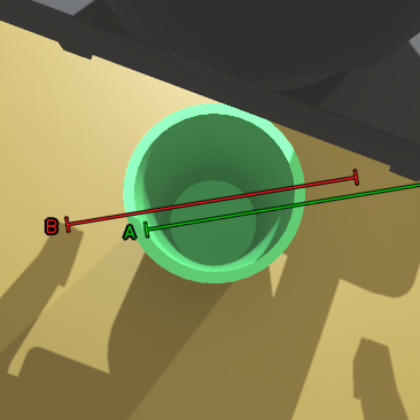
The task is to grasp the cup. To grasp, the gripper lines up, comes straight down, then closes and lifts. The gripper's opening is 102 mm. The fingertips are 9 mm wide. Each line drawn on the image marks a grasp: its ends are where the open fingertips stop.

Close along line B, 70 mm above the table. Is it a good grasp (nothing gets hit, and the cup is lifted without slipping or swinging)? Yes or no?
Yes
